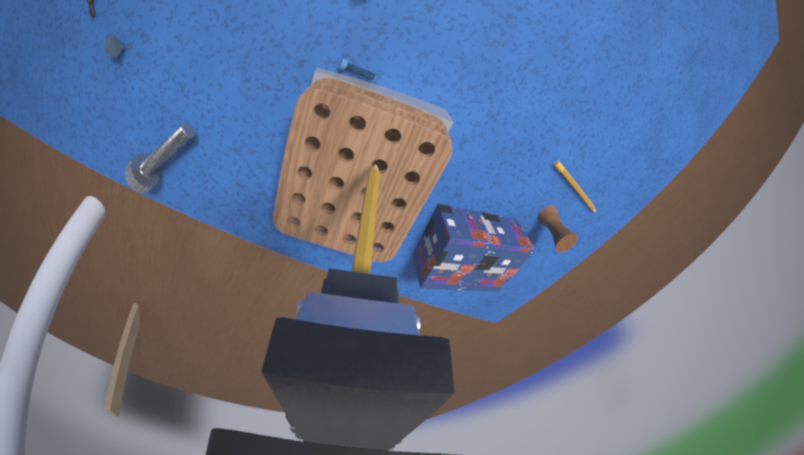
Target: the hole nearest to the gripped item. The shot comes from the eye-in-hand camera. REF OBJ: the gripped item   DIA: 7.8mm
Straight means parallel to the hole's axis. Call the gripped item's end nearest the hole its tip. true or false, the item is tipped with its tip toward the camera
false

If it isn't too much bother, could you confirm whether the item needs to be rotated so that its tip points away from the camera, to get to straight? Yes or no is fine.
No

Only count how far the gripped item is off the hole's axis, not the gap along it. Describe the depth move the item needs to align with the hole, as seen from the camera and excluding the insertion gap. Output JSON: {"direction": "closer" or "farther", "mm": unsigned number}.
{"direction": "farther", "mm": 5.6}

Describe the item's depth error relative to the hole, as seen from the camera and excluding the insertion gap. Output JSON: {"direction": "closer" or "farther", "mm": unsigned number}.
{"direction": "closer", "mm": 5.6}

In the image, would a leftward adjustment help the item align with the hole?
No
